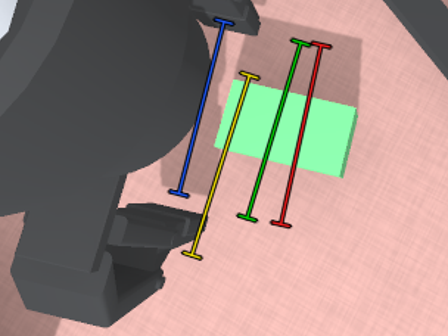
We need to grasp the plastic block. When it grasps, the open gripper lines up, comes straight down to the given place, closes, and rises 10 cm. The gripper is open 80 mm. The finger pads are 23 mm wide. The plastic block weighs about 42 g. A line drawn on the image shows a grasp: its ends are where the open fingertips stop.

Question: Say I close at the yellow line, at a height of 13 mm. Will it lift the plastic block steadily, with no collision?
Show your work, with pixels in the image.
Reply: Open fingertips: (191, 255) and (249, 75)
Way in: clear.
The fingers overlap it by 17 mm from their tips.
Width at the pads: 31 mm
Once gripped, the pads press on it about 10° from head-on.
Weight: about 42 g
Center of mass: (290, 130), 23 mm horizontally from the middle of where it's gripped
The pads can hold that.
Answer: Yes.
